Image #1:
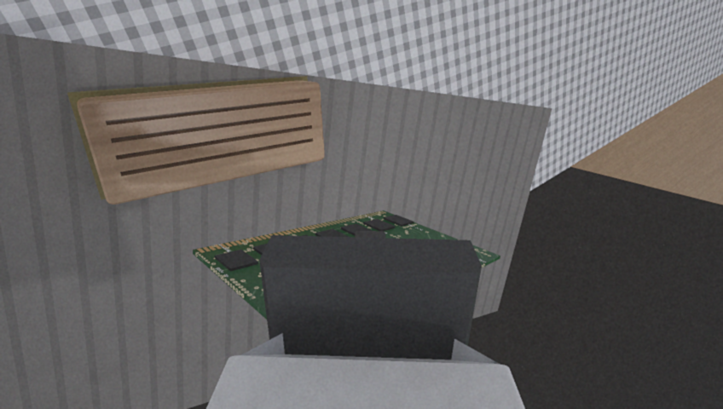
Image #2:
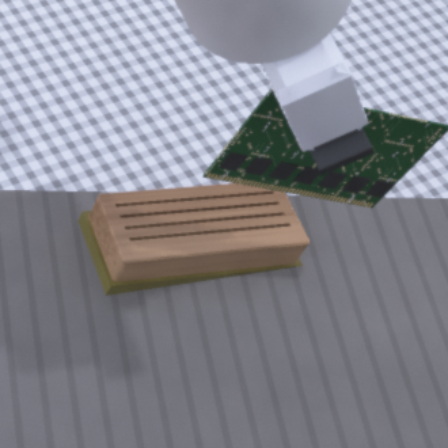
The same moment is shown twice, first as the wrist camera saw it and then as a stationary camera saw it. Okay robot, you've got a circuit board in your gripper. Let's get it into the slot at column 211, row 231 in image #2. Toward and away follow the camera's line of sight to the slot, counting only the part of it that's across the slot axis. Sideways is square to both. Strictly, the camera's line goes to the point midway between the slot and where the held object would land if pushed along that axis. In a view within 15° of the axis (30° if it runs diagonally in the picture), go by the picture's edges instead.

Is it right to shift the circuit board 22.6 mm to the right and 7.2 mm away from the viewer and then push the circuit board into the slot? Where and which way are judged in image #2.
No. That move goes the wrong way. Swing the circuit board's rear end 6° to the left and 6° toward the viewer, pivoting on its leading end. Roll it 10° anticlockwise, as seen from its rear end. Shift the circuit board 22.6 mm to the left and 7.2 mm away from the viewer. Then push it straight in.
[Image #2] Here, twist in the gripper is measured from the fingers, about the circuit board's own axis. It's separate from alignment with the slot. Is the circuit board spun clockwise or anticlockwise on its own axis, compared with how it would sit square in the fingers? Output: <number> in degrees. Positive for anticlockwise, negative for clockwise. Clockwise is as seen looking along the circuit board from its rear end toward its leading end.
-10
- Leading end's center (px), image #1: [307, 227]
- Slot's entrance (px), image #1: [229, 154]
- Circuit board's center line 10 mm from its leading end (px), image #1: [322, 235]
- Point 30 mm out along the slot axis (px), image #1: [250, 167]
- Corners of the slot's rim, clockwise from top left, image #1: [125, 171], [309, 138], [310, 142], [126, 175]
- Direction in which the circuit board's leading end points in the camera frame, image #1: [-0.70, -0.28, 0.66]
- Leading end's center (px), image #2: [289, 192]
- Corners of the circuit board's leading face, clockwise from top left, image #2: [206, 176], [367, 205], [368, 207], [207, 178]
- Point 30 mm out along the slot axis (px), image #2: [231, 198]
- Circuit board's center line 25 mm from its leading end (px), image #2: [316, 161]
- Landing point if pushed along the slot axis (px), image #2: [243, 262]
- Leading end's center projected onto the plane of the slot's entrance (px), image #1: [254, 188]
